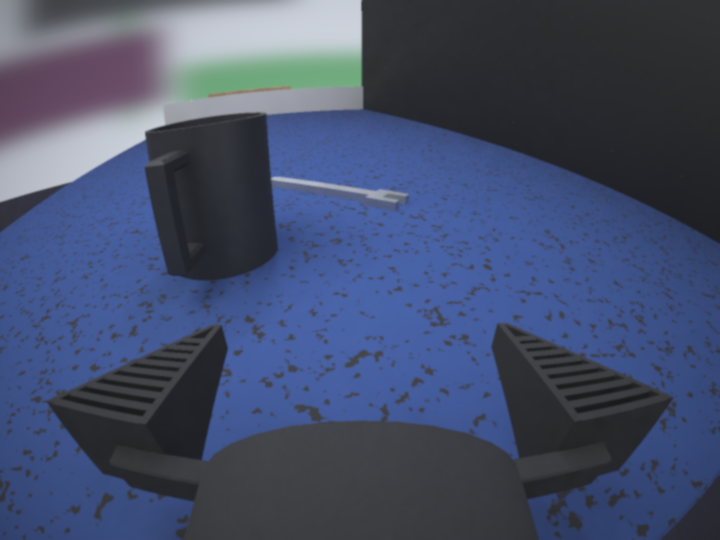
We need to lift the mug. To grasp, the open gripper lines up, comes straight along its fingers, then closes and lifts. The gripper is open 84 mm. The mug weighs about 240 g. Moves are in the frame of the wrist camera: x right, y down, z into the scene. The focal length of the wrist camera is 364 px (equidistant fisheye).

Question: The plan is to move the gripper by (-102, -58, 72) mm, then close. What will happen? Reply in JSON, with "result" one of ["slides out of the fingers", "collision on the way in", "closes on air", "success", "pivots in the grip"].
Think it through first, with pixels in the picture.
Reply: Open fingertips: (115, 206) and (244, 196)
Their height above the table: 57 mm
Way in: clear.
The fingers overlap it by 16 mm from their tips.
Width at the pads: 11 mm
Once gripped, the pads press on it head-on.
Weight: about 240 g
Center of mass: (211, 201)
The pads can hold that.
Answer: {"result": "success"}
